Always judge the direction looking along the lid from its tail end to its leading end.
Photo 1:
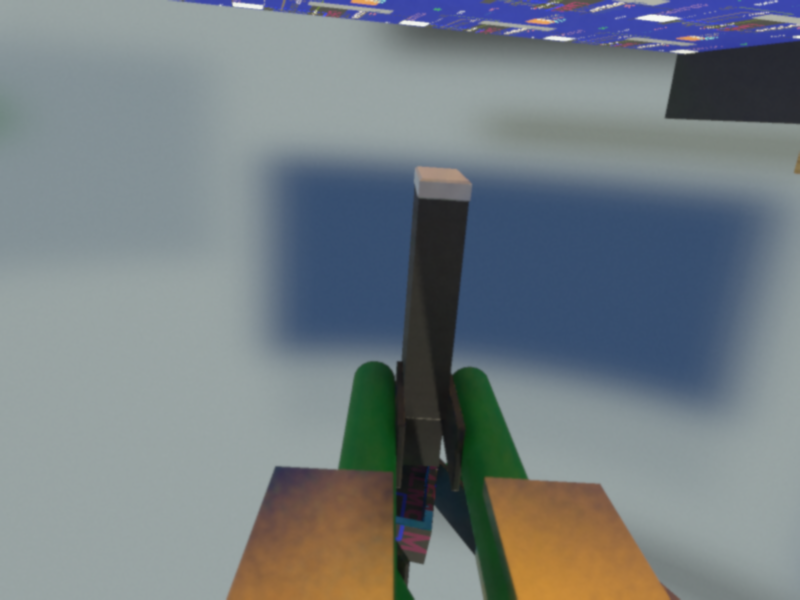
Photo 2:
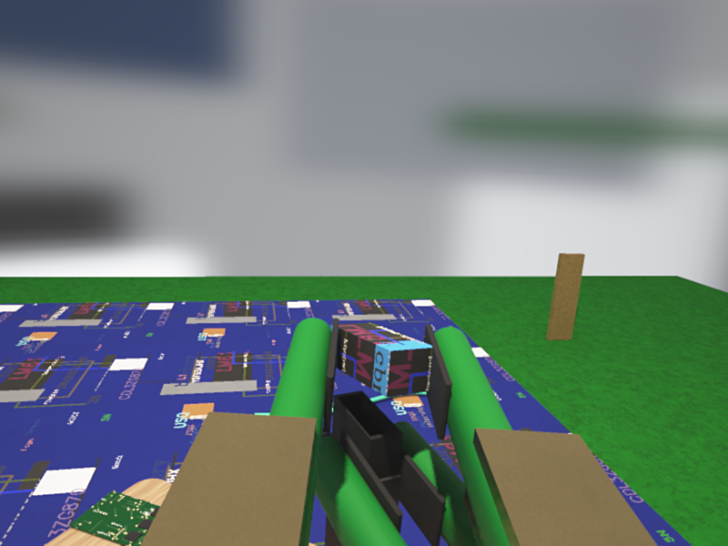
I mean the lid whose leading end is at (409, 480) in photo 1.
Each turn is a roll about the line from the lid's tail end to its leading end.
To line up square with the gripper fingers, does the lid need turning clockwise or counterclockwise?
Clockwise
